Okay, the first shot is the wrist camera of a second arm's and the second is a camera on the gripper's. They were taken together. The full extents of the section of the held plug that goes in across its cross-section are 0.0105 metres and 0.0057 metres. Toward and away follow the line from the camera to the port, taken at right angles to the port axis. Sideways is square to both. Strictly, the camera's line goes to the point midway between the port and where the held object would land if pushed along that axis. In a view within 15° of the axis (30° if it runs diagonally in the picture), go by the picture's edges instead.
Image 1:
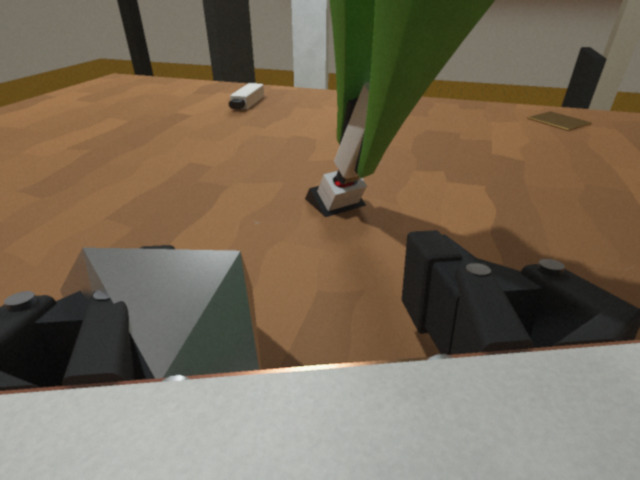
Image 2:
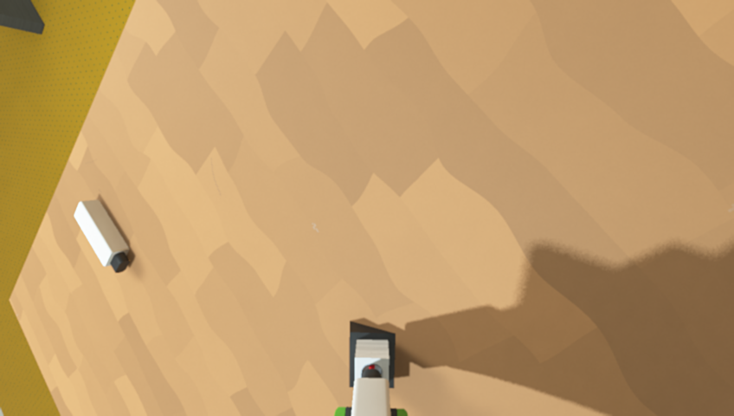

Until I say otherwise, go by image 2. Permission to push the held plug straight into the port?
Yes. It's lined up and straight, so push it straight in.
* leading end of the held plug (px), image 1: (347, 177)
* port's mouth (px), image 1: (345, 180)
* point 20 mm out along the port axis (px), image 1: (361, 146)
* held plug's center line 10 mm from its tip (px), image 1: (355, 160)
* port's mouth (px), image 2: (371, 380)
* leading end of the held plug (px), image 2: (371, 383)
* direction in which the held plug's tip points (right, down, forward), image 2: [0.02, -0.16, 0.99]
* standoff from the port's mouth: 1.9 mm
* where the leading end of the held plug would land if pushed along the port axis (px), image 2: (371, 379)
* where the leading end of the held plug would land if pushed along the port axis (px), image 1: (346, 180)
